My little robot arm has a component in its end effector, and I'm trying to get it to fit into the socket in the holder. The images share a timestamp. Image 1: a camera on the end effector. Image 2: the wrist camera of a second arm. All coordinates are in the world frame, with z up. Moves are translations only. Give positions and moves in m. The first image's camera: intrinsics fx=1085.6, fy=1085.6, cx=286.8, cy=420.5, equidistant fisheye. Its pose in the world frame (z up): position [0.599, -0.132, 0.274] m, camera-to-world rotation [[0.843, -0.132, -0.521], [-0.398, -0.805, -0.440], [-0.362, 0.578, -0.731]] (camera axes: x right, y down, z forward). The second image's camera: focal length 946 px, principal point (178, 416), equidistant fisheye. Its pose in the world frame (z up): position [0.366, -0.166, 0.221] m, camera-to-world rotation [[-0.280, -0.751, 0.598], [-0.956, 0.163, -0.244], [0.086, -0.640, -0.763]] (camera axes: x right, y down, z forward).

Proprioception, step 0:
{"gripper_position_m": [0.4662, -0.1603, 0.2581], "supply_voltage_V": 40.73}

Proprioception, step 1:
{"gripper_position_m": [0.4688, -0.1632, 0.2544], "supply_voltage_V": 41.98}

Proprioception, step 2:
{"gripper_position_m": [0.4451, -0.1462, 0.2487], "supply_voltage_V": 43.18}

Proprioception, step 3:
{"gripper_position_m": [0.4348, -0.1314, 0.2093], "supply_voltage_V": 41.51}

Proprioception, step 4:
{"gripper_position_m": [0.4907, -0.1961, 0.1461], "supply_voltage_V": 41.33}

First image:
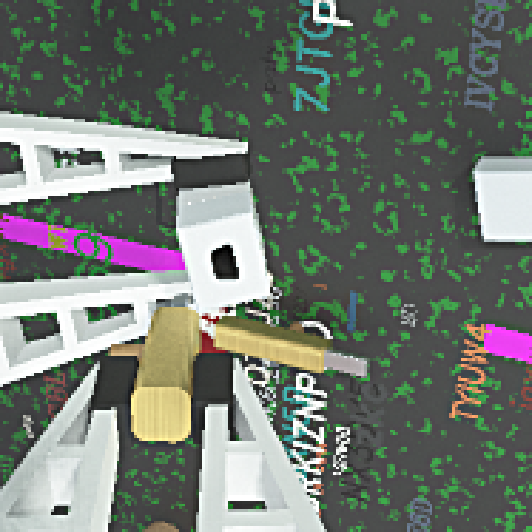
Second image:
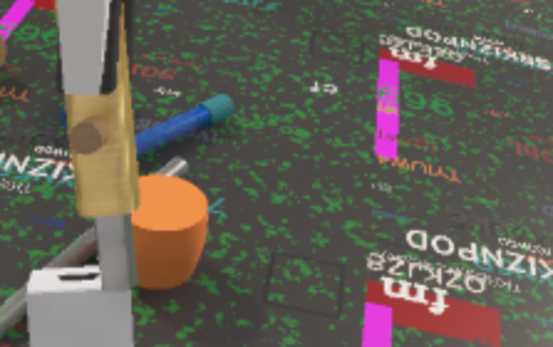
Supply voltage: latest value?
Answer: 41.33 V
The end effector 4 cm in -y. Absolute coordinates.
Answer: [0.4907, -0.2361, 0.1461]
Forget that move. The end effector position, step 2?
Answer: [0.4451, -0.1462, 0.2487]
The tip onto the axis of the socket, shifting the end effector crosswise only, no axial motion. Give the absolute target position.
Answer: [0.5008, -0.1917, 0.1411]
